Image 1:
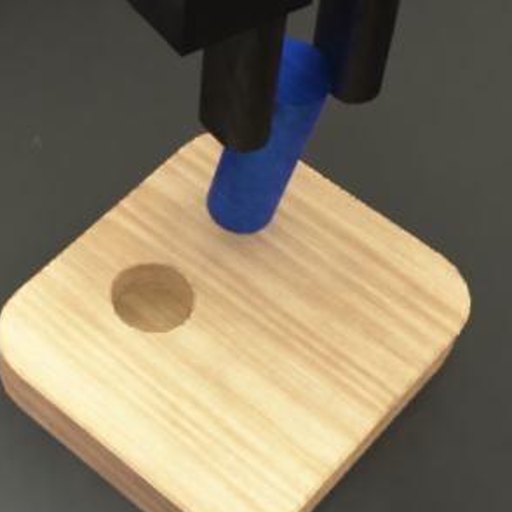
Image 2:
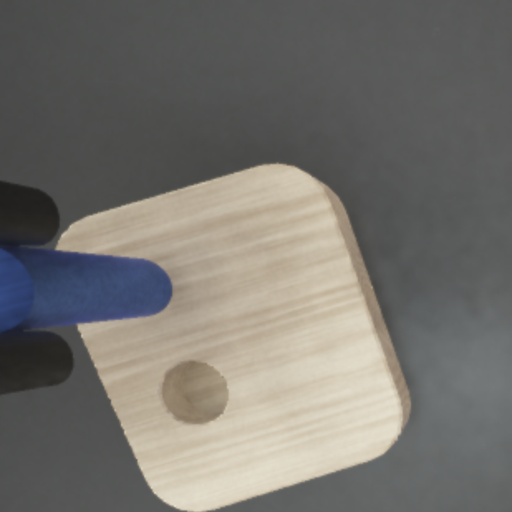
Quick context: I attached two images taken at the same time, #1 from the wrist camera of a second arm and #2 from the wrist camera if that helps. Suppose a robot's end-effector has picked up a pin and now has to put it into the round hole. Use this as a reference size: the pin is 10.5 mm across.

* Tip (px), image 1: (240, 204)
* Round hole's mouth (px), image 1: (152, 296)
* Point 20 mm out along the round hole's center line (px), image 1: (164, 213)
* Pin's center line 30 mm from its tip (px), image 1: (287, 85)
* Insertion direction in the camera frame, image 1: [0.00, 0.53, 0.85]
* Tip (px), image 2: (139, 287)
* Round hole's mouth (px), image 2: (194, 393)
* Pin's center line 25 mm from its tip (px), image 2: (32, 288)
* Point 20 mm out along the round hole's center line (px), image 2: (114, 420)
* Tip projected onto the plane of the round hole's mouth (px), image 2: (146, 287)
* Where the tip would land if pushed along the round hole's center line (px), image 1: (238, 211)
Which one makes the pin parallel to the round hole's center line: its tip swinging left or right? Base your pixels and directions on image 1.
Right
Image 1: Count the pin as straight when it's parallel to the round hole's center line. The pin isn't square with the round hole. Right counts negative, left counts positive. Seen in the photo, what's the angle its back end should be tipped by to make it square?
4.6°
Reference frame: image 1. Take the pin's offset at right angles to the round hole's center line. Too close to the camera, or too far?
Too far.
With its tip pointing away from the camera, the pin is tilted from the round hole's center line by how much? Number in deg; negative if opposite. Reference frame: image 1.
+6.1
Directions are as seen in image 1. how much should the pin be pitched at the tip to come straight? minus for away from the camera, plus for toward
+6.1°
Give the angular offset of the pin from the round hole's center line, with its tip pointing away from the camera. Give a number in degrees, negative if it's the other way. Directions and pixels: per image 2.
+7.5
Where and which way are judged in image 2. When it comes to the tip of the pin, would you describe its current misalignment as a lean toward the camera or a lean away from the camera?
Away
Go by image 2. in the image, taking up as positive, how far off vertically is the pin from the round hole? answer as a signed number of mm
+20.6 mm
